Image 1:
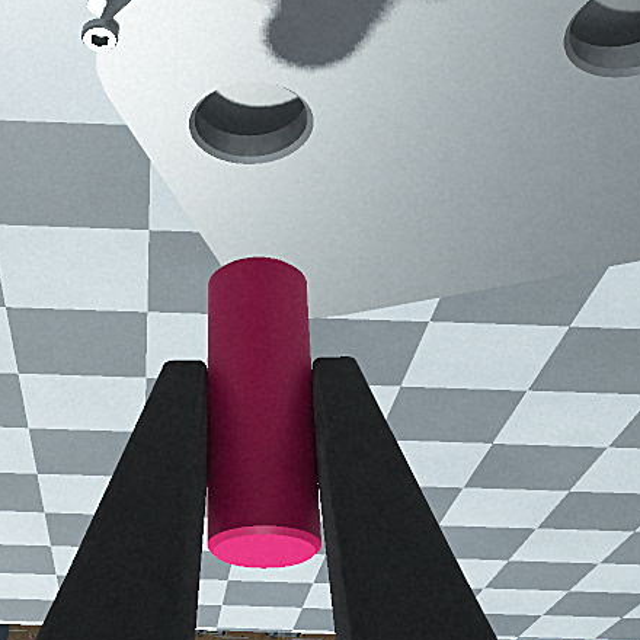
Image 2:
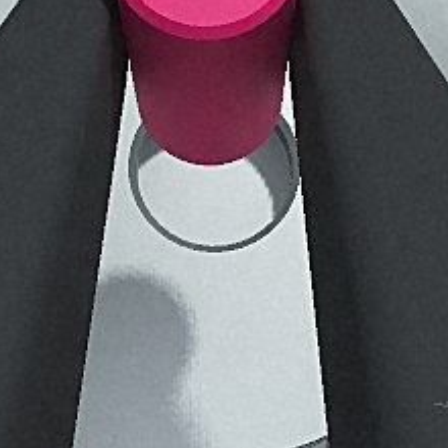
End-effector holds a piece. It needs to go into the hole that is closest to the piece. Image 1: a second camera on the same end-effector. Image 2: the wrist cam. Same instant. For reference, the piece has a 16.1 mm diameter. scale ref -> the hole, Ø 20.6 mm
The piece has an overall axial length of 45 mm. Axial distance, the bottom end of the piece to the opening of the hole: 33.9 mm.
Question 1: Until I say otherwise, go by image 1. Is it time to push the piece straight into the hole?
Yes. It's lined up and straight, so push it straight in.
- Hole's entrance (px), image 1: (251, 125)
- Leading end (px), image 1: (257, 281)
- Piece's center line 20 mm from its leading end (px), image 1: (260, 391)
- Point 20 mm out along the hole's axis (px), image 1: (253, 213)
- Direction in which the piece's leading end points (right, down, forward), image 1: [0.02, -0.83, 0.56]
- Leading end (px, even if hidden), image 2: (209, 96)
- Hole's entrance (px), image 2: (214, 165)
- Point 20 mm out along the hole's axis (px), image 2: (213, 125)
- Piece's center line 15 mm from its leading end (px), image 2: (208, 54)
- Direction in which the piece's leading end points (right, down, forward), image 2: [0.00, 0.39, 0.92]
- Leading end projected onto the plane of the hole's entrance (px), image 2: (211, 168)
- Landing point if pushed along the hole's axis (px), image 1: (253, 123)
